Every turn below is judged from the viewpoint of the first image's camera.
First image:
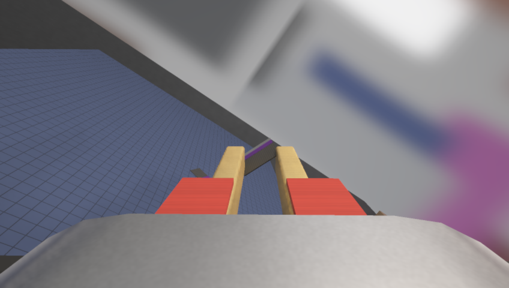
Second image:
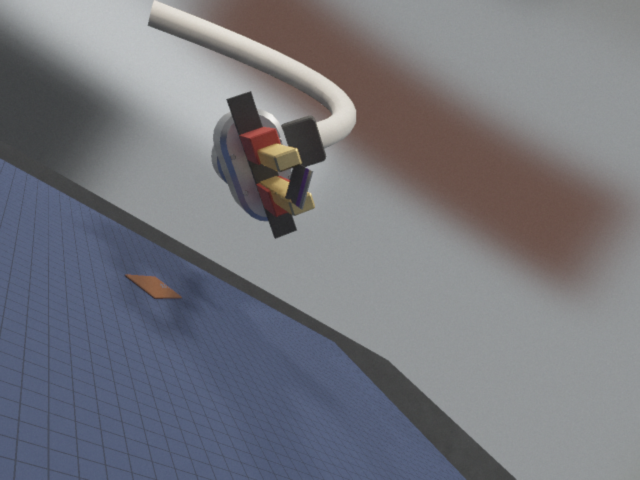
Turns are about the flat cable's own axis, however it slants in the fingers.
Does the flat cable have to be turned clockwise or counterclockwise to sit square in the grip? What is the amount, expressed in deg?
Clockwise, 31°

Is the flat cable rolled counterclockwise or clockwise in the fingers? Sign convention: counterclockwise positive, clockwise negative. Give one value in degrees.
31
